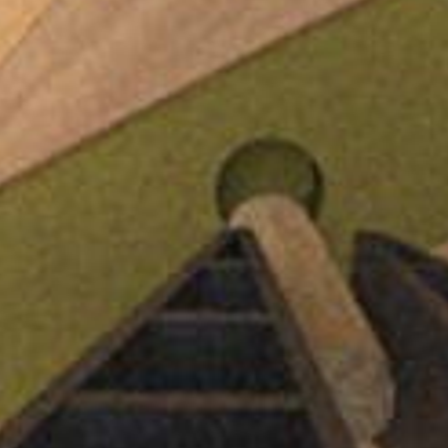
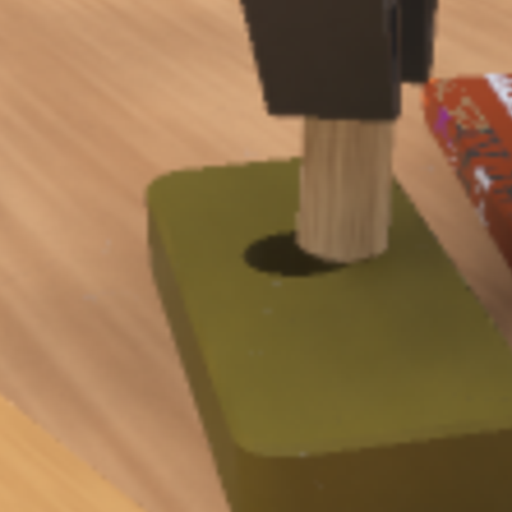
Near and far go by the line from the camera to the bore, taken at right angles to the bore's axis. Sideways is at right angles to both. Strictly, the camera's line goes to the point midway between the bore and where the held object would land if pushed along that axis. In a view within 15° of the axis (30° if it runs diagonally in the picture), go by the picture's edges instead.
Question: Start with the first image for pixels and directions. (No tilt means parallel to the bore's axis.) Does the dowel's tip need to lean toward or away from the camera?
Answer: It needs to lean away from the camera.

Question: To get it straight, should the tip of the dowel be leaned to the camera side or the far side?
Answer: Lean it 5° to the far side.

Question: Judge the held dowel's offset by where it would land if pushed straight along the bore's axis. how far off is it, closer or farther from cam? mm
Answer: farther, 5 mm

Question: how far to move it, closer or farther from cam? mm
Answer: closer, 5 mm

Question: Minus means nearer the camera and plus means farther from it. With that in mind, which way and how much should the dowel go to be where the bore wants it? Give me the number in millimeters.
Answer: -5 mm

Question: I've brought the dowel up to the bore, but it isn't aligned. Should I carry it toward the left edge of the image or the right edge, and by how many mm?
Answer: The right edge, 3 mm

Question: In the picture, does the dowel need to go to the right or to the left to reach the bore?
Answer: It needs to go to the right.
